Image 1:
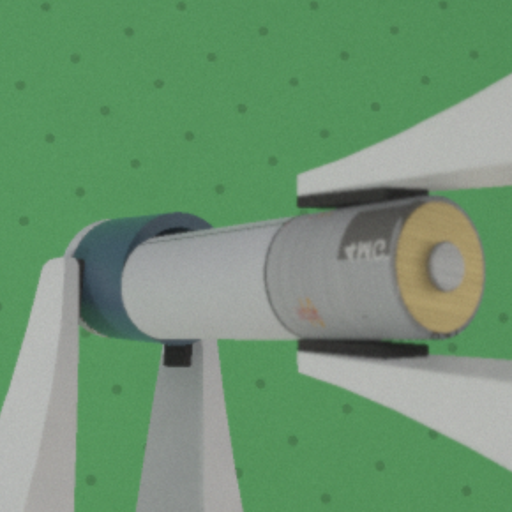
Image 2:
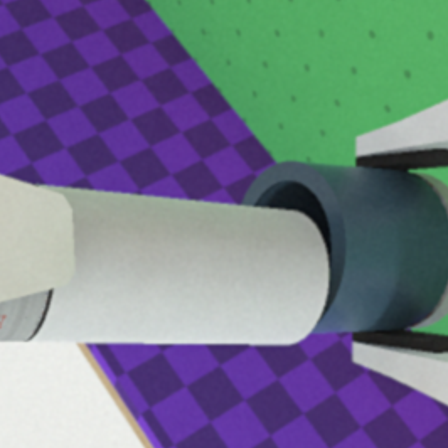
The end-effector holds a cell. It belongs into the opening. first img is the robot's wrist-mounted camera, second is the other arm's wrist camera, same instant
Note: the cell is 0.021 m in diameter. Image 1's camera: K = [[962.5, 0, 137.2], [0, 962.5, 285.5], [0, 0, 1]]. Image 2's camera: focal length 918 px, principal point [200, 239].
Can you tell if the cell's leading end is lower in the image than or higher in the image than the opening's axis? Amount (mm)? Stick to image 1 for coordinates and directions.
lower, 2.0 mm
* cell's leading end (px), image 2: [288, 277]
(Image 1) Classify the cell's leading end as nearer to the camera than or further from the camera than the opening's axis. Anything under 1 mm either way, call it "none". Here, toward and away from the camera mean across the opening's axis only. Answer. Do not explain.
nearer
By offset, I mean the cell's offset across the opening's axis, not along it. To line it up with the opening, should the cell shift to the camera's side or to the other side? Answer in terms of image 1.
the other side
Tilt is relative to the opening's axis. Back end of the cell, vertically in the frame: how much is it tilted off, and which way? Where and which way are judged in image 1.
3°, up
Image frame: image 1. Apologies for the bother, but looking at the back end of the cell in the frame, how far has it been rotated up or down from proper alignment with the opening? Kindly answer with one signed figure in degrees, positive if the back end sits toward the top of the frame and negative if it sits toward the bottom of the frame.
+3°
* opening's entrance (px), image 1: [180, 278]
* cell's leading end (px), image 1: [163, 288]
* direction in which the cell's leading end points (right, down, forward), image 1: [-0.55, 0.05, 0.83]
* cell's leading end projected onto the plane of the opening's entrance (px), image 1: [159, 288]
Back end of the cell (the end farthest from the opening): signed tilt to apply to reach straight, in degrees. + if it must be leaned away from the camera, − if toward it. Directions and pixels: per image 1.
-3°
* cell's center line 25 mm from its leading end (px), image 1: [241, 282]
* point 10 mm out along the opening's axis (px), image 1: [207, 278]
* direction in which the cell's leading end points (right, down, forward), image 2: [0.85, 0.07, 0.52]
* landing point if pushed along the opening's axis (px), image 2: [295, 277]
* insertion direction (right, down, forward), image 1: [-0.51, -0.01, 0.86]
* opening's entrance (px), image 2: [285, 247]
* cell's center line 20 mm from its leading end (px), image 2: [177, 271]
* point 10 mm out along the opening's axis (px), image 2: [235, 246]
